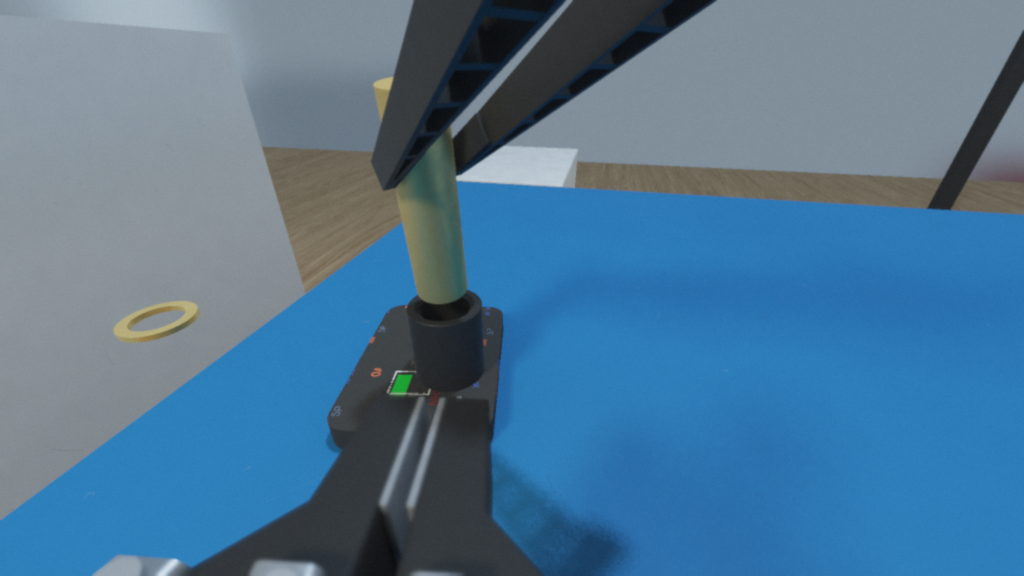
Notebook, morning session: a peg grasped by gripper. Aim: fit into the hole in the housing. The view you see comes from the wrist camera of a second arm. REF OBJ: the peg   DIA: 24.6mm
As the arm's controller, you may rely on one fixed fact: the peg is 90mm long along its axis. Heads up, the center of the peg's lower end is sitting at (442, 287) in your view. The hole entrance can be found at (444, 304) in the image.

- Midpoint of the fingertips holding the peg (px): (419, 168)
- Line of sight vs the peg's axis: 53°

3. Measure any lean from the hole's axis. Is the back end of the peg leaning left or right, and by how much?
Left, 3°
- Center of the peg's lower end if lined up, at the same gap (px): (442, 287)

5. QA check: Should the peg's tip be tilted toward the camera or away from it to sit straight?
The tip should be tilted 9° toward the camera.
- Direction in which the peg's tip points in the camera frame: [0.01, 0.78, 0.63]
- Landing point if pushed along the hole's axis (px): (444, 304)
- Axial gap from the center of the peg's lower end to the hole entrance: 9.7 mm
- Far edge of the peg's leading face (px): (441, 273)
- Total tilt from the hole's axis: 9°
